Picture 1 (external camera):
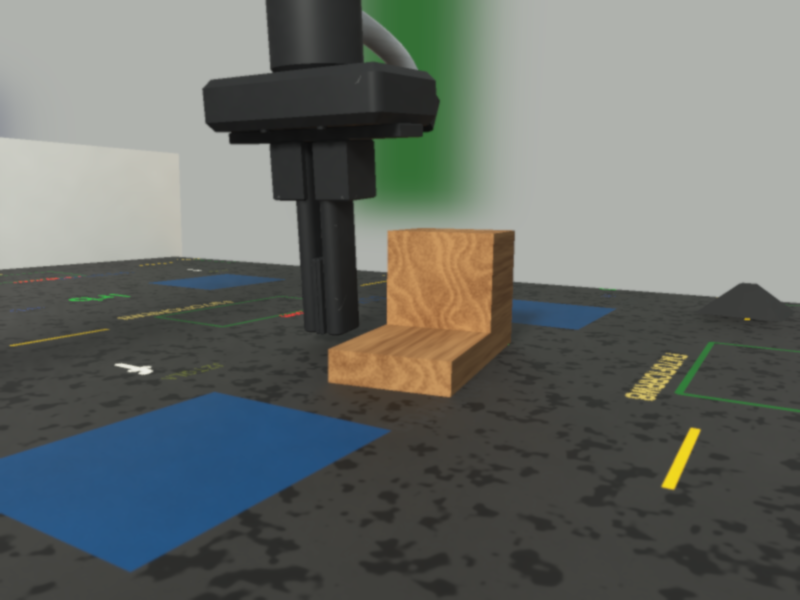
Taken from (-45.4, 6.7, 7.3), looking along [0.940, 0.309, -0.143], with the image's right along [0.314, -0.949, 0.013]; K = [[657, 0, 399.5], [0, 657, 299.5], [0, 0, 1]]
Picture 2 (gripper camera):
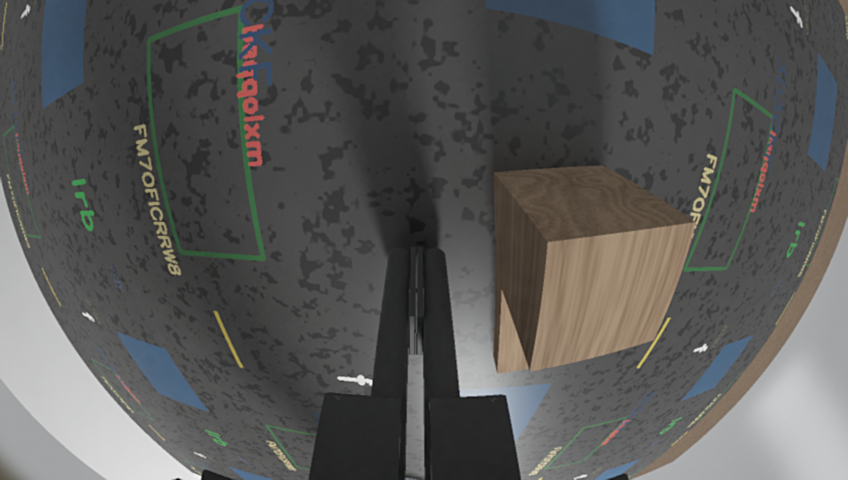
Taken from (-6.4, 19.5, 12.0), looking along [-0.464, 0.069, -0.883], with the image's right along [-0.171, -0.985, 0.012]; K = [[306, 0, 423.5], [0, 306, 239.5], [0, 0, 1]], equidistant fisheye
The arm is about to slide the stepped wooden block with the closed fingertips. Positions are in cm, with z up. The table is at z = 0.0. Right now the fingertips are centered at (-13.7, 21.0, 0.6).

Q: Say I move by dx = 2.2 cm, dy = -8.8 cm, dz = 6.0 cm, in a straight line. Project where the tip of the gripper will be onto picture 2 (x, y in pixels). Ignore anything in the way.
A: (696, 264)

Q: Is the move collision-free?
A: No.

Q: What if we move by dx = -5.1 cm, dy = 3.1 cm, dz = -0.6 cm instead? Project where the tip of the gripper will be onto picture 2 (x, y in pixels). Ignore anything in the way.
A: (379, 343)
